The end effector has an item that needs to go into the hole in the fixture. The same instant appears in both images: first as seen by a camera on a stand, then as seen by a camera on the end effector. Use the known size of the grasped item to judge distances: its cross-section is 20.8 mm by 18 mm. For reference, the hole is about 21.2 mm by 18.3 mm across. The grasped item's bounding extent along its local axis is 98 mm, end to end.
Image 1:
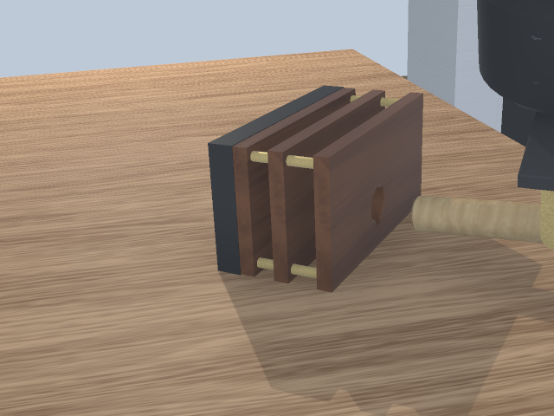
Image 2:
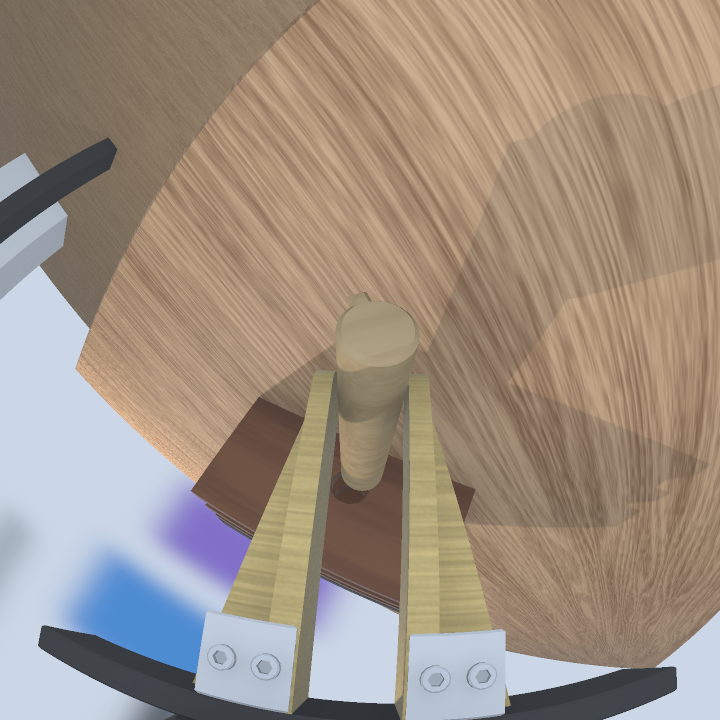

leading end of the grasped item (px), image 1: [416, 213]
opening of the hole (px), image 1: [378, 203]
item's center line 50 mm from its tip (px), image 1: [517, 221]
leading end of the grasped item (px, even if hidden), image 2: [361, 471]
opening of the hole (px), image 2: [350, 485]
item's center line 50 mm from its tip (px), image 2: [367, 424]
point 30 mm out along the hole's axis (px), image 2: [350, 460]
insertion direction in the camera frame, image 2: [-0.03, 0.64, 0.77]
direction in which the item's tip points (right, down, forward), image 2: [-0.03, 0.57, 0.82]
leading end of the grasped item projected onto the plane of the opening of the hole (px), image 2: [360, 489]
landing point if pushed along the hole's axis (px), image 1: [374, 207]
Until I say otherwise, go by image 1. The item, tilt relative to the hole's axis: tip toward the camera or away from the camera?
away
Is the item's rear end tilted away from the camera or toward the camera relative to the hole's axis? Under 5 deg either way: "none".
none
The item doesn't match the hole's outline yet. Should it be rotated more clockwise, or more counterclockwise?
It should be rotated more clockwise.
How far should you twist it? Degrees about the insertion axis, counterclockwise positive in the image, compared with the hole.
-47.6
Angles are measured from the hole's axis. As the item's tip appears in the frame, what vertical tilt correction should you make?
Tip tilted up
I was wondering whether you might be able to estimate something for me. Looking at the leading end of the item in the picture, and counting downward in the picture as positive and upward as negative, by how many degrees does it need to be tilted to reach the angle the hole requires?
-3.5°
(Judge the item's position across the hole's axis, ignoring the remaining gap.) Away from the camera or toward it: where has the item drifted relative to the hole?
Toward it
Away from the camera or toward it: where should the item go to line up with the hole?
Away from it
